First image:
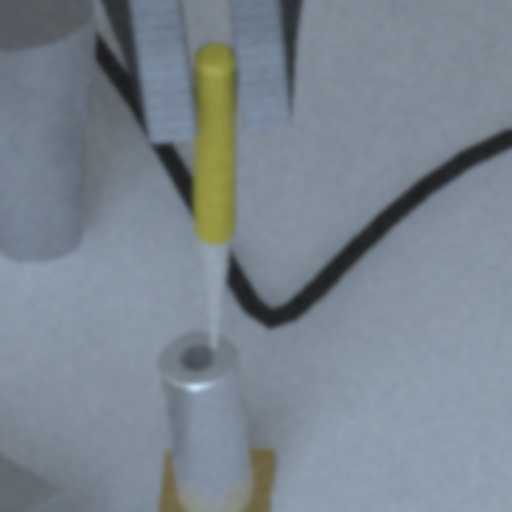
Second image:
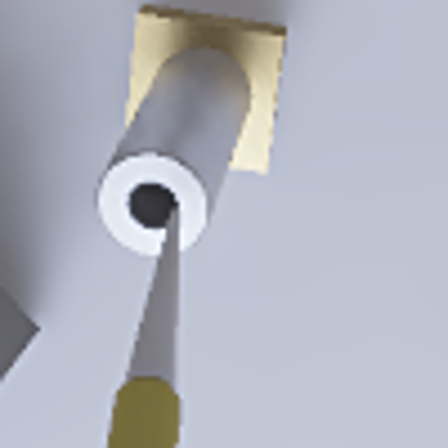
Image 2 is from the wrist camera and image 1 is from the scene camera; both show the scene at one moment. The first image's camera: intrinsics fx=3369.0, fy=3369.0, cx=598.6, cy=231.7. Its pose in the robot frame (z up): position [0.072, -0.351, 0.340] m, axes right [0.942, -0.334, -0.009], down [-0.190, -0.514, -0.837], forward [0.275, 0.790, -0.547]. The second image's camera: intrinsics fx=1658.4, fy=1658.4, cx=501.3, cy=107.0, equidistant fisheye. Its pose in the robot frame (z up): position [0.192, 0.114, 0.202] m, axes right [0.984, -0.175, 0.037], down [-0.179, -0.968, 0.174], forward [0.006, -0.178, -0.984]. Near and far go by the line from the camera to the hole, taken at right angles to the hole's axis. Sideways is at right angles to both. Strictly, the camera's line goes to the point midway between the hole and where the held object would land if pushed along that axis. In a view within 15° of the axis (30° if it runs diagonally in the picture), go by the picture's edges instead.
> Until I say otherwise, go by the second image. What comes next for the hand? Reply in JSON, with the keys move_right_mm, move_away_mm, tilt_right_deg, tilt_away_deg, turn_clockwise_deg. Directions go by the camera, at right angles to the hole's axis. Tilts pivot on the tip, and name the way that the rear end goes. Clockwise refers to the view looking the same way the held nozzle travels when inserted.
{"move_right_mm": -2.5, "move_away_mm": 1.4, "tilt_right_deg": -8, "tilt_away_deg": -6, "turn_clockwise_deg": 0}
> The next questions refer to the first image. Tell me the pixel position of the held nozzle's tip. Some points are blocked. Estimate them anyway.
x=214, y=346
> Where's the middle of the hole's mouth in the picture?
x=197, y=357
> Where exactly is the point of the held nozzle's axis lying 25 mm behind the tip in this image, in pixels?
x=214, y=251
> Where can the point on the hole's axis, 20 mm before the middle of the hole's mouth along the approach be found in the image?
x=185, y=269
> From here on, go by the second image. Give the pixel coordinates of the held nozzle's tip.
x=175, y=212
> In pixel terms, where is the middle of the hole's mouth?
x=152, y=205
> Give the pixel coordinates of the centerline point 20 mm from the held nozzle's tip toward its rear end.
x=158, y=330
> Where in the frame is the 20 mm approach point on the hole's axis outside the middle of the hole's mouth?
x=113, y=295
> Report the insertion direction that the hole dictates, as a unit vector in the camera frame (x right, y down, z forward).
[0.00, -0.37, 0.93]
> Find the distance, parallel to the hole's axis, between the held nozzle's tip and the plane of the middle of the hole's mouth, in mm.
1.9 mm
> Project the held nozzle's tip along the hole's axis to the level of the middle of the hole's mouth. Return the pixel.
x=179, y=204
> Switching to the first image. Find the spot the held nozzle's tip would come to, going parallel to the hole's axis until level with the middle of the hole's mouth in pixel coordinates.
x=215, y=354
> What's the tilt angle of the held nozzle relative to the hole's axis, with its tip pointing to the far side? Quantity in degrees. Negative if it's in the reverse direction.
8
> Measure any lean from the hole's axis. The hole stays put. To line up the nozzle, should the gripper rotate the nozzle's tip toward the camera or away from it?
Rotate the tip 8° toward the camera.
